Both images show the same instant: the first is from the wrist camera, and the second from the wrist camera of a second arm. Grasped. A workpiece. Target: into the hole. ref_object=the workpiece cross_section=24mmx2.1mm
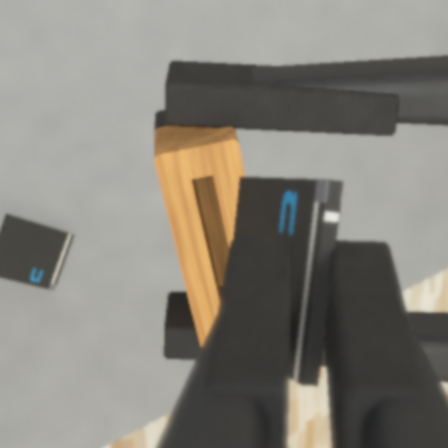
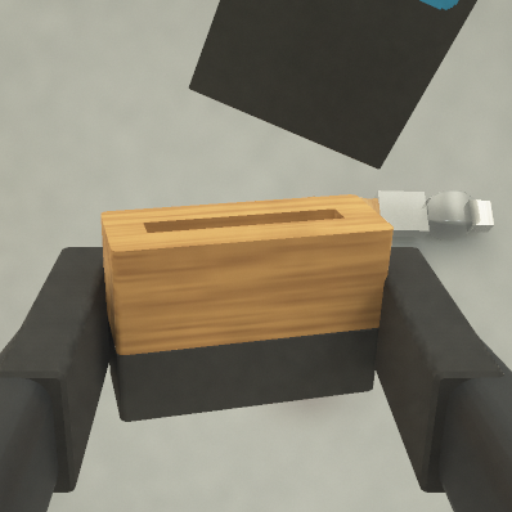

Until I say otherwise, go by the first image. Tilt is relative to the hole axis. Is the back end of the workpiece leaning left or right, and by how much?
Right, 16.5°
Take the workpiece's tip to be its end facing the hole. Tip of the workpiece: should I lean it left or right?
Right.
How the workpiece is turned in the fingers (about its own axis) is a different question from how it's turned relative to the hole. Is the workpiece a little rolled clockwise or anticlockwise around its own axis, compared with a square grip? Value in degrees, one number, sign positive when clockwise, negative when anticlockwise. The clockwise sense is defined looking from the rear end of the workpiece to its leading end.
+5.4
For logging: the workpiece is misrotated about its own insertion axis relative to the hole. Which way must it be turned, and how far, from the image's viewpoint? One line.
counterclockwise 21.4 degrees
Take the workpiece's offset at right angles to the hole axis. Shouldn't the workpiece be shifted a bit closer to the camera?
No
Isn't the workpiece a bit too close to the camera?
Yes
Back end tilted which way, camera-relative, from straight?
Toward the camera.
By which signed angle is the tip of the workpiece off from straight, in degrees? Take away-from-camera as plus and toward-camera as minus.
+16.9°
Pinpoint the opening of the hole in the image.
(218, 250)
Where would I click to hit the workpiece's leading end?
(236, 259)
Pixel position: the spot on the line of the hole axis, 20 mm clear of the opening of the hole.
(226, 308)
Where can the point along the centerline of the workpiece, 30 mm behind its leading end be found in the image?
(316, 282)
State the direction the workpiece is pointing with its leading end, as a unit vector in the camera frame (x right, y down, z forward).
[-0.35, -0.17, 0.92]
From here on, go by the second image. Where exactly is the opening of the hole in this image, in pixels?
(245, 220)
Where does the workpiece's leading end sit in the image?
(285, 126)
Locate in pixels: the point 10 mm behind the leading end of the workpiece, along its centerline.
(321, 48)
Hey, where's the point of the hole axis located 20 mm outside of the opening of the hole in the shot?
(250, 55)
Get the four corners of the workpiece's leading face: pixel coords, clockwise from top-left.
(191, 82), (379, 162), (379, 170), (187, 89)
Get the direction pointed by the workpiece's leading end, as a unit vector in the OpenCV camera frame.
[-0.34, 0.70, 0.63]
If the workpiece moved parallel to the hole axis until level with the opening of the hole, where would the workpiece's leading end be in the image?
(280, 226)
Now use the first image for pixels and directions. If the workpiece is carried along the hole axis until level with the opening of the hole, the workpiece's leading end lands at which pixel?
(231, 226)
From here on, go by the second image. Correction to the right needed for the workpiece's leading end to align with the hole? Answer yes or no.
no
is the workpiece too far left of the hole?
no
